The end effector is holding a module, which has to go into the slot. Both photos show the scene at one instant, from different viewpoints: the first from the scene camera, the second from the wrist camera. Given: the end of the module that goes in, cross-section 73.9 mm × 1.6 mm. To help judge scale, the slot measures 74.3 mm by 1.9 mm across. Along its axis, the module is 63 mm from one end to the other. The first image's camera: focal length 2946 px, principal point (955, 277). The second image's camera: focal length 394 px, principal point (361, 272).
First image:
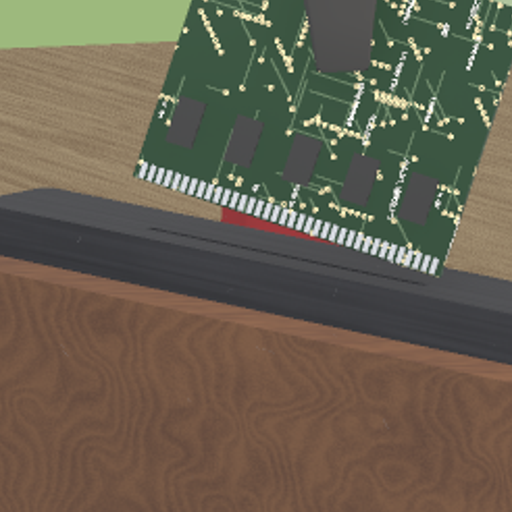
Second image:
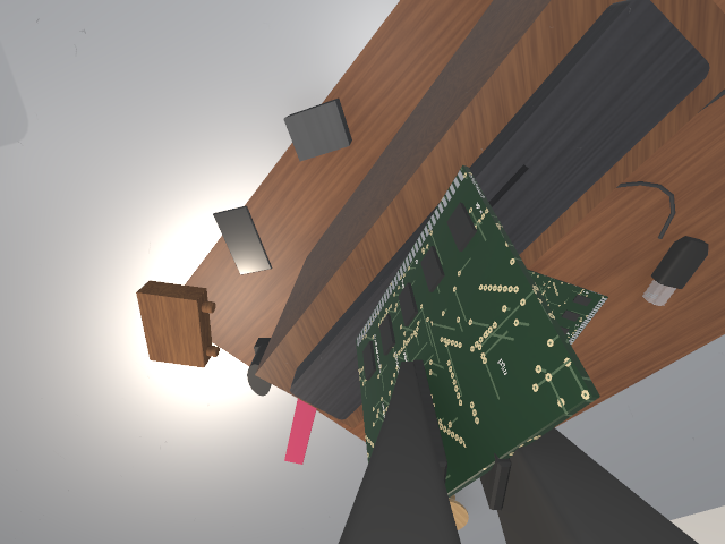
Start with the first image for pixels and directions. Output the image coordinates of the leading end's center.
(285, 227)
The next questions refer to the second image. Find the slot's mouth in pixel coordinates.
(440, 258)
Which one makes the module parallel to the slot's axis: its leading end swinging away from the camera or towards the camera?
away
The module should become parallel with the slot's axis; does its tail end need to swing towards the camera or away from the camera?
towards
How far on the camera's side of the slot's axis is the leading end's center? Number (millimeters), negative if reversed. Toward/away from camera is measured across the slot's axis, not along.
+2.8
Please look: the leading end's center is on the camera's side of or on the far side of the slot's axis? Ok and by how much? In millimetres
camera's side, 2.8 mm
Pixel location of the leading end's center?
(401, 269)
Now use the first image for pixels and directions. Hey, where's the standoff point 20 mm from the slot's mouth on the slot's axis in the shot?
(290, 170)
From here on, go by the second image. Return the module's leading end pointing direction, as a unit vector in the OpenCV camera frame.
[-0.09, -0.69, 0.72]
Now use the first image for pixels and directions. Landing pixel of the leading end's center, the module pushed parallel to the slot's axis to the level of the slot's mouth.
(283, 268)
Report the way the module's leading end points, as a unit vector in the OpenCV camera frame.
[-0.31, 0.95, -0.03]
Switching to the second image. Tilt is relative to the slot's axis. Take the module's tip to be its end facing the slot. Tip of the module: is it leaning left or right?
Left.
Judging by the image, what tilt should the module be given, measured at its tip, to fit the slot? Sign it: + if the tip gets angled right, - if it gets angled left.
7°
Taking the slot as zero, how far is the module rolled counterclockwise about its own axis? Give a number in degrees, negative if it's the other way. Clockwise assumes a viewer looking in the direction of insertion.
+14
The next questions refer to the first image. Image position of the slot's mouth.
(284, 256)
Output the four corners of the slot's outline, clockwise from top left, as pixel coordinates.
(150, 229), (155, 228), (422, 283), (418, 284)
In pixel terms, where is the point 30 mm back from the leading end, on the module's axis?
(328, 100)
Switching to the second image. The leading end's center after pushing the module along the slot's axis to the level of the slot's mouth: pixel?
(400, 255)
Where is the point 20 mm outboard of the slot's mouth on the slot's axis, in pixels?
(446, 290)
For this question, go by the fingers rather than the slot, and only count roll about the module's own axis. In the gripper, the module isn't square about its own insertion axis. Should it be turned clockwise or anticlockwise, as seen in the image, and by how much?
anticlockwise, 22°
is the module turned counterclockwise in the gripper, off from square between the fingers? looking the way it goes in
no
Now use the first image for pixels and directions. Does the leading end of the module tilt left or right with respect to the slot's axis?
left
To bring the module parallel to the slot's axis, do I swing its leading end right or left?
right
